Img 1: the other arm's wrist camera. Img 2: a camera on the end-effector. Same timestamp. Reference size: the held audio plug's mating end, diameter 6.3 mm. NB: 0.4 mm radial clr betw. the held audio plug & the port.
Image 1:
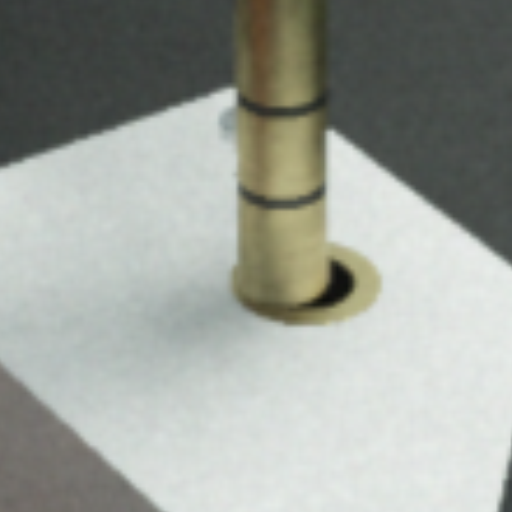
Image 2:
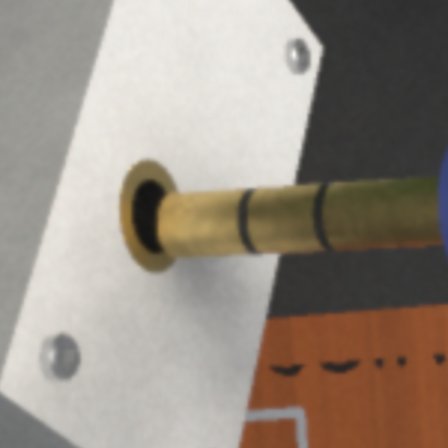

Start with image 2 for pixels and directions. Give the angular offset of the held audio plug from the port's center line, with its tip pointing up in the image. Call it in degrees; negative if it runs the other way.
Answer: 2
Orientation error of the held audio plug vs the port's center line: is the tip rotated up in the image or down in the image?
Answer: Up
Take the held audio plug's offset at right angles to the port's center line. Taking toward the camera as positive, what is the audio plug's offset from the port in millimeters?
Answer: -2 mm
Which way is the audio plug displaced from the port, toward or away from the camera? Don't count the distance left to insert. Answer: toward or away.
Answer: away
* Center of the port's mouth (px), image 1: (306, 282)
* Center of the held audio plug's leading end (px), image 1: (282, 290)
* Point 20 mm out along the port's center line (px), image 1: (316, 44)
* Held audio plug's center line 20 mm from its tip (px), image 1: (281, 51)
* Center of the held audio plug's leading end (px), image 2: (166, 226)
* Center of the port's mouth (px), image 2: (152, 216)
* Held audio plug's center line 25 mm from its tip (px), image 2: (413, 212)
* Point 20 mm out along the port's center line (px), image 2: (348, 197)
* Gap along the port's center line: 0 mm
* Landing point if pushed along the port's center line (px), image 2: (164, 226)
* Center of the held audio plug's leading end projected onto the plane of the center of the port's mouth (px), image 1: (282, 292)
